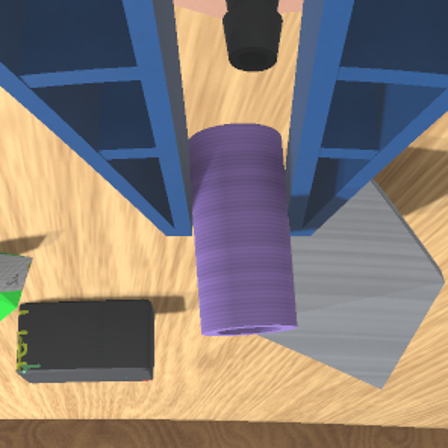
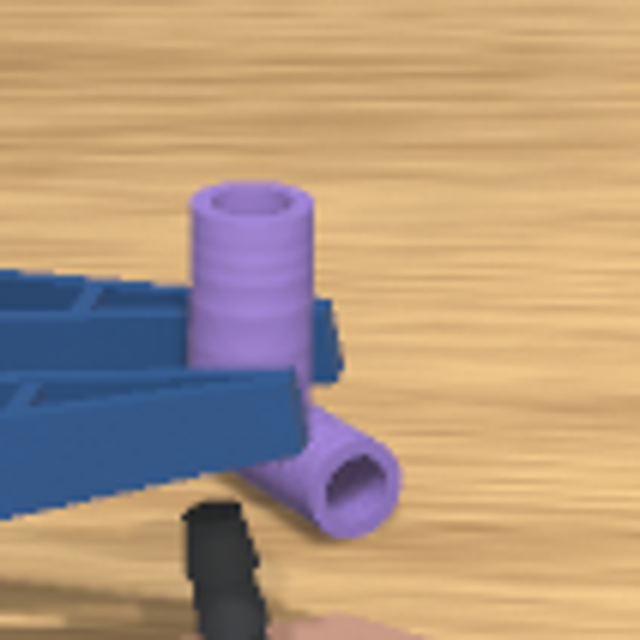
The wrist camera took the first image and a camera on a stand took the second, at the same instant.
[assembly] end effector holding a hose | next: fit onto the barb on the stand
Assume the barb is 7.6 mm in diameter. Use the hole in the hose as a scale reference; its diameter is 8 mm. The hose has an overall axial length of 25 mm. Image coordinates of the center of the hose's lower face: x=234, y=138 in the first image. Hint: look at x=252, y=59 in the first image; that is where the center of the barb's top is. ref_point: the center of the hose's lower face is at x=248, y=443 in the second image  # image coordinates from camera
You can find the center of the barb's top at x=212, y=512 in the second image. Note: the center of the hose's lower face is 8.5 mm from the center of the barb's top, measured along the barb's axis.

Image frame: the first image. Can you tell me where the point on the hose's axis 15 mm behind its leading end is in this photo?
x=243, y=250
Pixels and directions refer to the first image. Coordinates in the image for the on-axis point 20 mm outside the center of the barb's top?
x=253, y=200
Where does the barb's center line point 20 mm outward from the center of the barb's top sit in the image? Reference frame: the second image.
x=178, y=330
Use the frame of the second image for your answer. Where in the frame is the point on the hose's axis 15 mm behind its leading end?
x=250, y=300
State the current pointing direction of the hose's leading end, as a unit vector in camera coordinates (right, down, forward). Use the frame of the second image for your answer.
[-0.03, 0.94, 0.34]
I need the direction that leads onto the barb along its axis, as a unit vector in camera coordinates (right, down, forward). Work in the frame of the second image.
[0.14, 0.91, 0.38]
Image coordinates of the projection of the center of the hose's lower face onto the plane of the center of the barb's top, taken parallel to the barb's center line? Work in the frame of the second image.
x=262, y=520
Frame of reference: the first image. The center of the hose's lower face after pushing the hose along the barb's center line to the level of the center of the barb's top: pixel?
x=234, y=83
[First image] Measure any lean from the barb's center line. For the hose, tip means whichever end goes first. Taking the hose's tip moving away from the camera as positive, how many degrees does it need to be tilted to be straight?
9.1°
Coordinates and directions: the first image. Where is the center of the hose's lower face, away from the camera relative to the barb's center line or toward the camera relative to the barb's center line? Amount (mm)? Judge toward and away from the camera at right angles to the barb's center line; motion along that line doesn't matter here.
6 mm away
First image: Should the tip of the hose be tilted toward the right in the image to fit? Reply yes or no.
yes
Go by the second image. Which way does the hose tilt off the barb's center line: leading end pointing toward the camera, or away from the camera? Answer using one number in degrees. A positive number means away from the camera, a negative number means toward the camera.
-1.2
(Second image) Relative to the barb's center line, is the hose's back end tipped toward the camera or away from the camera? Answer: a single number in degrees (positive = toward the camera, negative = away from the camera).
-1.2
